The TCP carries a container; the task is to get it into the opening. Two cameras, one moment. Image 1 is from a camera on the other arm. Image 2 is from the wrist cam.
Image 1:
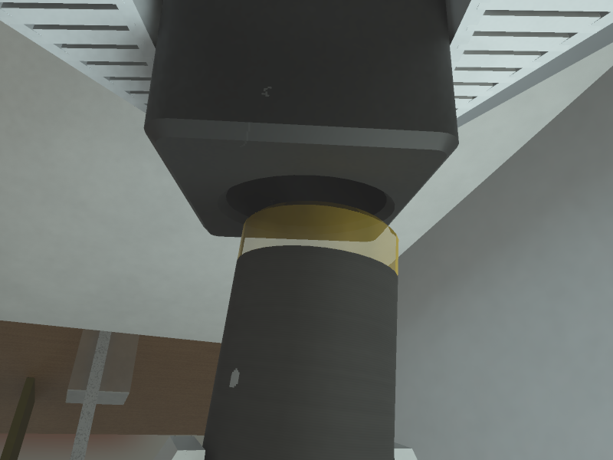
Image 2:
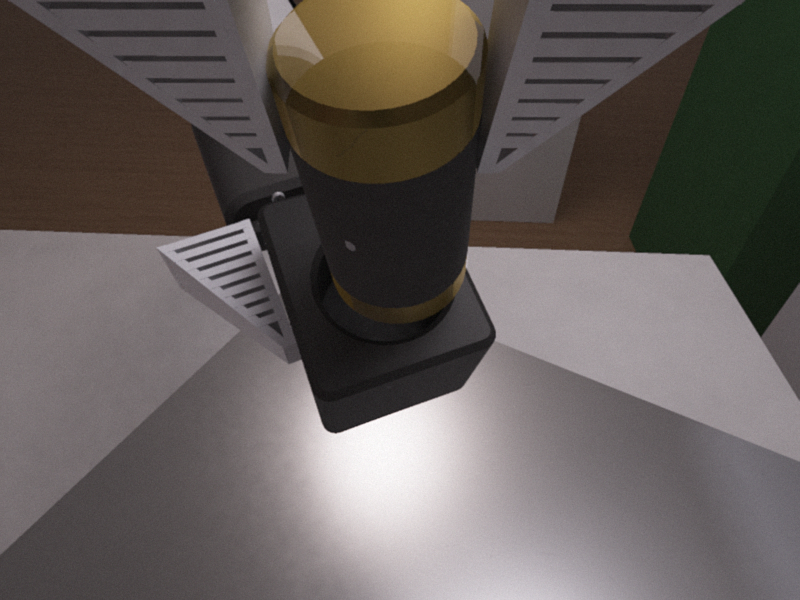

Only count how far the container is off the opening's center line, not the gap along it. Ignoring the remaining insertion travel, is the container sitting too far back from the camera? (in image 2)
Yes.
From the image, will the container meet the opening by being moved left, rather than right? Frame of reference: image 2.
Yes
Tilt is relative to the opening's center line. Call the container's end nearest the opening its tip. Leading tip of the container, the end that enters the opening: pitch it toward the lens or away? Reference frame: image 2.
Away
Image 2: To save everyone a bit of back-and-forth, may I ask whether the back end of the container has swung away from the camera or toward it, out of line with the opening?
Away
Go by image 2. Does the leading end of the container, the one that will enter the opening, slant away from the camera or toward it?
toward
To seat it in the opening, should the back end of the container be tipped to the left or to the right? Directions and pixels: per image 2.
right
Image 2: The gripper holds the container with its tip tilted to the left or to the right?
The tip is tilted to the right.
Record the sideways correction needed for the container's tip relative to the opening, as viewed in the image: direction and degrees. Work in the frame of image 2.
Left, 8°
